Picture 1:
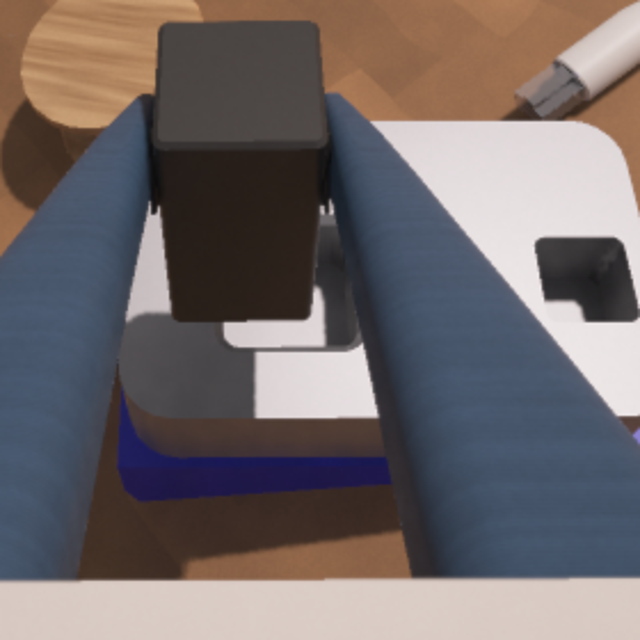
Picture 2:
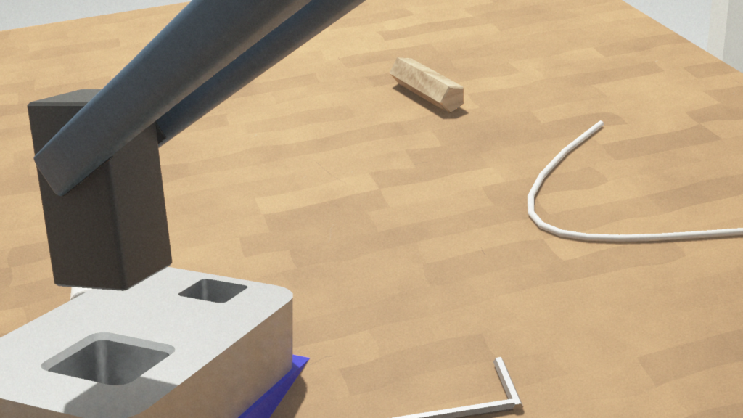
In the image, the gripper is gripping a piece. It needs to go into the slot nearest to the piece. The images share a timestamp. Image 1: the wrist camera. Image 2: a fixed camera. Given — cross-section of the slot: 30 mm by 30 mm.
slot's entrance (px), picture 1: (288, 280)
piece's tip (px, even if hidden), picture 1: (240, 262)
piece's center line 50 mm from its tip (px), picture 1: (239, 100)
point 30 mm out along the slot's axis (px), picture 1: (294, 219)
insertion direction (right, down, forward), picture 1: [0.01, 0.58, 0.82]
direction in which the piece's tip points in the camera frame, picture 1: [0.01, 0.66, 0.75]
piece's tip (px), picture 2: (114, 275)
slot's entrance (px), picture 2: (109, 357)
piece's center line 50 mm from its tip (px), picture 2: (92, 113)
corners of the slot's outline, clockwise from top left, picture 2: (42, 366), (98, 333), (173, 348), (121, 384)
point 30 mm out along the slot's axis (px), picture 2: (105, 271)
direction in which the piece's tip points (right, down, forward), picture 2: [0.07, 0.97, 0.25]
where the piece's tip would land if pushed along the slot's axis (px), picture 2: (119, 377)
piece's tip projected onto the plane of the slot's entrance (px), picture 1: (240, 328)
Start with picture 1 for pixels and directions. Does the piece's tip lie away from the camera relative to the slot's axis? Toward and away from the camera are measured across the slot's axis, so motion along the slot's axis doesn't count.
no
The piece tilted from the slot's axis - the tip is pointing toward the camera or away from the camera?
toward
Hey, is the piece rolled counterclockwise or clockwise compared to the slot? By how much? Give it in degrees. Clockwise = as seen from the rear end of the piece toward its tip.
0°
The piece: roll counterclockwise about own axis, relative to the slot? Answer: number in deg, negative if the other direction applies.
0
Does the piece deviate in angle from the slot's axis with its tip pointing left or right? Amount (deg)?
right, 1°
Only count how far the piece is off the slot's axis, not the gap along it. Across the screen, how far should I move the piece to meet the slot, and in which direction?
10.3 mm to the right
